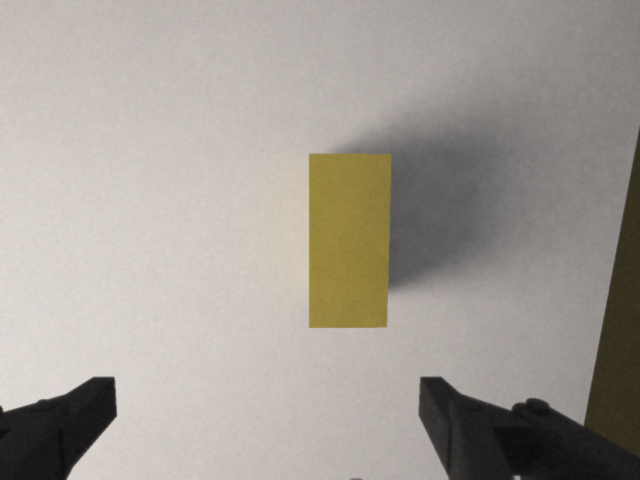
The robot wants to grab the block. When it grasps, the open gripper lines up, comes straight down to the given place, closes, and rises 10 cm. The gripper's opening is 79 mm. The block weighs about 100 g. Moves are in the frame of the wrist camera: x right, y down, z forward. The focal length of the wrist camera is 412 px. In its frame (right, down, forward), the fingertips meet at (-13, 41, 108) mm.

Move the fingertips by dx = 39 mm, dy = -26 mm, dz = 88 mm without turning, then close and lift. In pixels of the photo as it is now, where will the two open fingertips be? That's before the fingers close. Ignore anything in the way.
(291, 270) and (457, 271)

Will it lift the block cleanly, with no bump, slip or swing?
Yes.

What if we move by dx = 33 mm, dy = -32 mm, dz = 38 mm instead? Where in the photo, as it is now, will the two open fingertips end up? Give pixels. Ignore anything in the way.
(264, 263) and (486, 264)

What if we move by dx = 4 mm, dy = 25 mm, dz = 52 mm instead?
(192, 409) and (396, 409)

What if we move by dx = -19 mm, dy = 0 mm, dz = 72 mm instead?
(154, 333) and (336, 334)

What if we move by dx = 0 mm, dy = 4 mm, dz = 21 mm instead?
(149, 384) and (402, 383)
